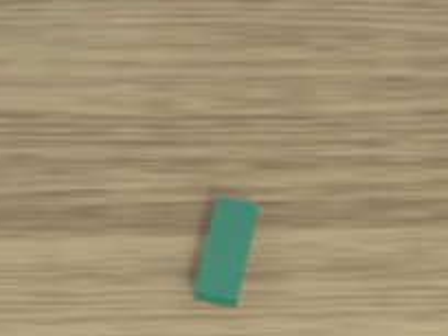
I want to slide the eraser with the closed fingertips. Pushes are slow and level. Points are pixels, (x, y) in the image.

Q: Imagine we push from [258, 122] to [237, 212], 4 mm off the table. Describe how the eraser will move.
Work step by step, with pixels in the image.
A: In the image, it goes mostly down.
The center of mass is at [226, 251].
The push's line passes through the center of mass.
Pushing down, through the center of mass, slides it with almost no turn.
Answer: It slides along with almost no turn.
